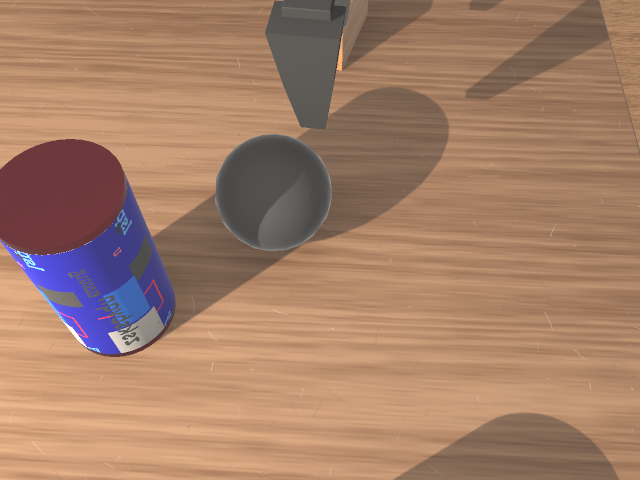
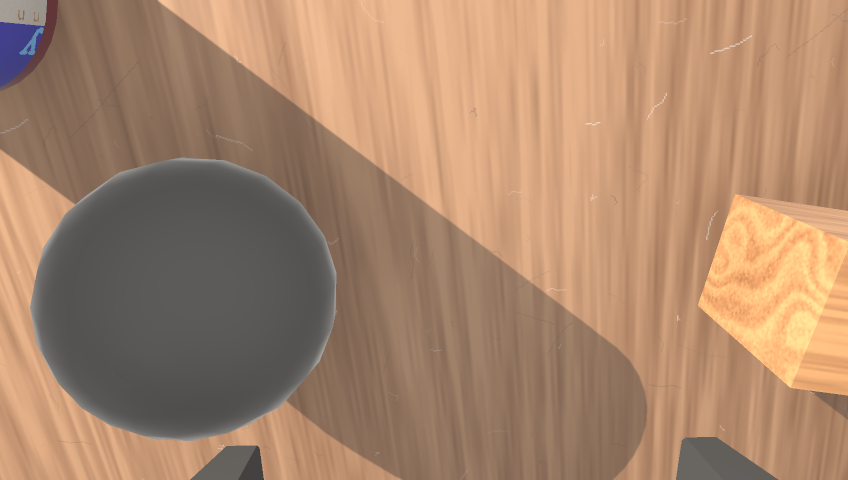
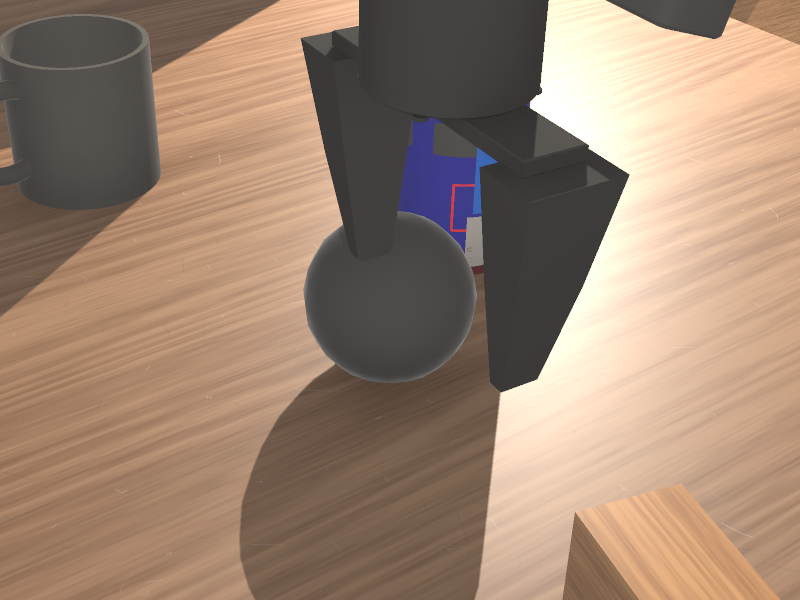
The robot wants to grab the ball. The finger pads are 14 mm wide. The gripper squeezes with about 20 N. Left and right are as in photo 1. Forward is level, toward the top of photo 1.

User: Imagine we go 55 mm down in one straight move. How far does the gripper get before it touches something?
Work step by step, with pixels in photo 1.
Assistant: Path of the gripper's tip: [325, 71] to [326, 130]
Height above the table: 77 mm to 22 mm
After 16 mm, a finger hits the ball at [302, 144].
Answer: About 16 mm
